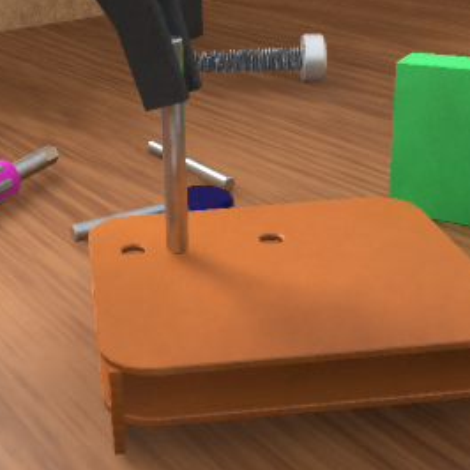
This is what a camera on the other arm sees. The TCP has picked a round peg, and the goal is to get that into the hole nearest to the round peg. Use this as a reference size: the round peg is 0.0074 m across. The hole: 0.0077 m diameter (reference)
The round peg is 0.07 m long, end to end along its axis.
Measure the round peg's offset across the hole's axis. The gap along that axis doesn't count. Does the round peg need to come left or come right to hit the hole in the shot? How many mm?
Left, 15 mm
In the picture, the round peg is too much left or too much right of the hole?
Too much right
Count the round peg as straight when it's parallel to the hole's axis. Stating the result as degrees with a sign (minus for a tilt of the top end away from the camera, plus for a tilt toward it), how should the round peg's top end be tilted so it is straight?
-3°
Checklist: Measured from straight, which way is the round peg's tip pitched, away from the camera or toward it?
The tip is pitched 3° away from the camera.
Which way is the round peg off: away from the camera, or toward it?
toward
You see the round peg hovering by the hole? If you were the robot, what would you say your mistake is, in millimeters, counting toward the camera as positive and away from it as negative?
+4 mm
